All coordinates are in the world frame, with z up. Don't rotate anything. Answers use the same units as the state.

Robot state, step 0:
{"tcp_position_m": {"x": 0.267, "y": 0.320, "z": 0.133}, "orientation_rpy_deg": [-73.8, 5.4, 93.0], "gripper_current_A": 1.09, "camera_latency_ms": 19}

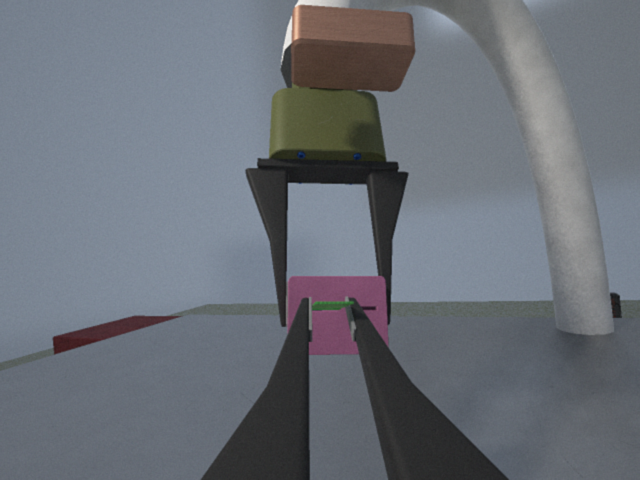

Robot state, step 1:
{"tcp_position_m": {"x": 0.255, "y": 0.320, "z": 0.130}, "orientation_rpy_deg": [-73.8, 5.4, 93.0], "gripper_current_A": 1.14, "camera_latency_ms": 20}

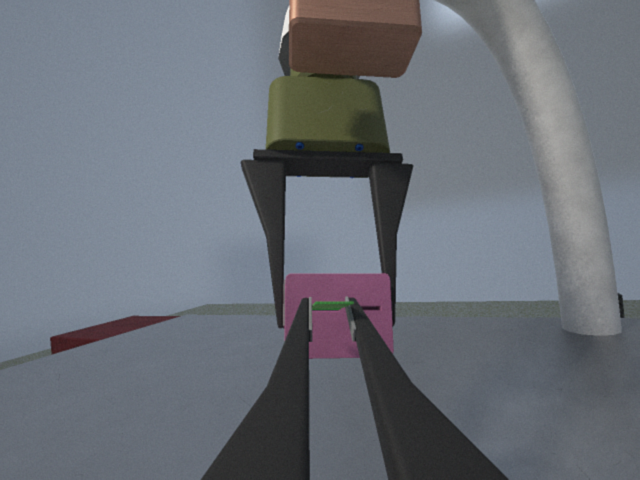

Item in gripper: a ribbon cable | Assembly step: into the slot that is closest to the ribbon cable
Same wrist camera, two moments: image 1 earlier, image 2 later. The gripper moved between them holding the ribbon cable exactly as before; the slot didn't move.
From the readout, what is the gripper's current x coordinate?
0.255
